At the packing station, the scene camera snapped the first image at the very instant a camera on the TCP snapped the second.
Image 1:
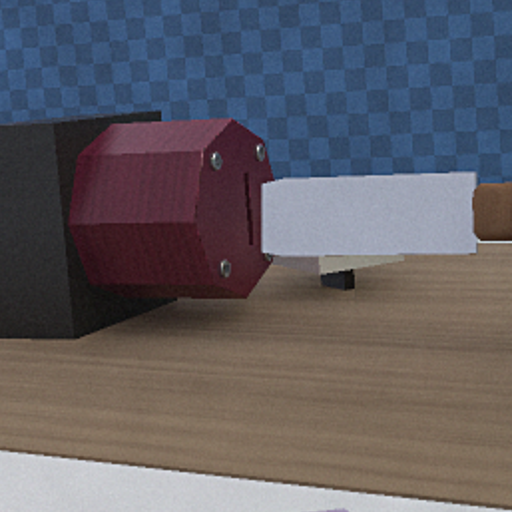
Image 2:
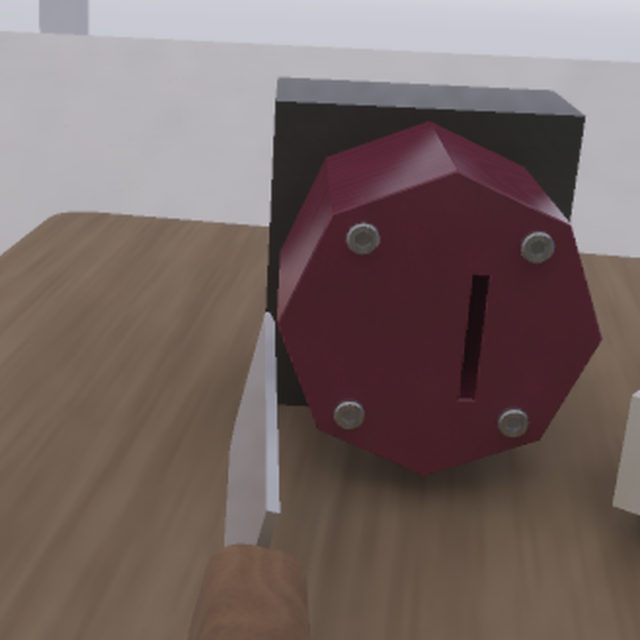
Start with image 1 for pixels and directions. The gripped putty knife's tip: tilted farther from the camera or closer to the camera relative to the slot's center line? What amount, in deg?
Closer, 2°
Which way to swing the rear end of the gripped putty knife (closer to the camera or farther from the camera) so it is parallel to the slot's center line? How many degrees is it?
Closer, 2°
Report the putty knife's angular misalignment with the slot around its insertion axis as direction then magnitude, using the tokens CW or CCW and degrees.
CW 12
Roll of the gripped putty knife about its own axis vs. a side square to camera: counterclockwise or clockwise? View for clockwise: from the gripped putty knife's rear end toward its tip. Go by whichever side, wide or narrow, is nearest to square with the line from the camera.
Clockwise
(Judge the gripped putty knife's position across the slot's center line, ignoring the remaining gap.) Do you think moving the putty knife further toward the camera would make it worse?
Yes
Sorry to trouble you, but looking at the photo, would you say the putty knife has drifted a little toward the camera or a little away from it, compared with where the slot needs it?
toward
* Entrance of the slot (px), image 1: (249, 209)
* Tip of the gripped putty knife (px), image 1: (262, 218)
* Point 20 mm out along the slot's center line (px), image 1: (297, 208)
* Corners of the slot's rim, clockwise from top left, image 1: (244, 173), (248, 173), (254, 245), (250, 246)
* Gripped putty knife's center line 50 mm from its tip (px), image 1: (402, 214)
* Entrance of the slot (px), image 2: (473, 339)
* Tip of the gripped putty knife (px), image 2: (252, 369)
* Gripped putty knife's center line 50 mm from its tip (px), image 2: (249, 502)
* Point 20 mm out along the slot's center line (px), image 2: (488, 376)
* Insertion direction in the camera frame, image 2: [0.02, -0.38, 0.92]
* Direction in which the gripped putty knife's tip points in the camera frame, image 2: [-0.01, -0.38, 0.92]
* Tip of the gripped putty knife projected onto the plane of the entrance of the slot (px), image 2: (257, 316)
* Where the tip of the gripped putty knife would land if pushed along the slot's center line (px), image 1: (188, 219)
